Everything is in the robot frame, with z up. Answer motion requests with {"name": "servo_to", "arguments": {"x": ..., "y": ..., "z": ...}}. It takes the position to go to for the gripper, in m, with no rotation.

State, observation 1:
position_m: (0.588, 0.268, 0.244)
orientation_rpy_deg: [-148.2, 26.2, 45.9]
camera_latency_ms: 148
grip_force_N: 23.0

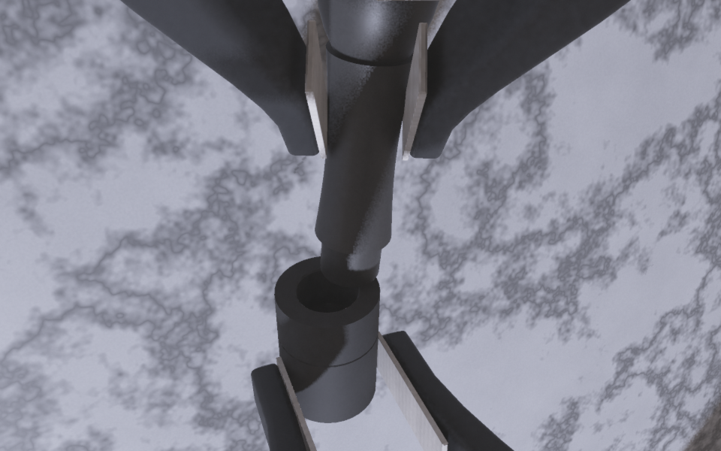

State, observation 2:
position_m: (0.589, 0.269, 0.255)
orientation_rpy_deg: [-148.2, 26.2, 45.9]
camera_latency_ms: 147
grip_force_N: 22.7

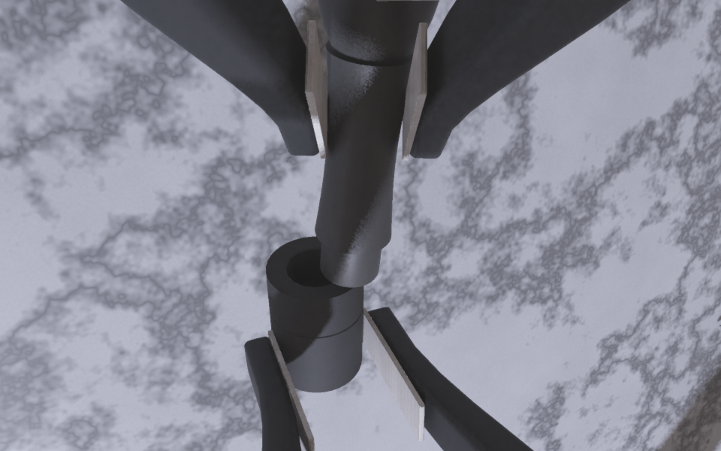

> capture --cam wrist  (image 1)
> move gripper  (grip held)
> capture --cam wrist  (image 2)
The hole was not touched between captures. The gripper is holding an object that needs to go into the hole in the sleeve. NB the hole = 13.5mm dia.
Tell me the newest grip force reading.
22.7 N
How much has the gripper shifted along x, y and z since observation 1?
(0.001, 0.001, 0.011)
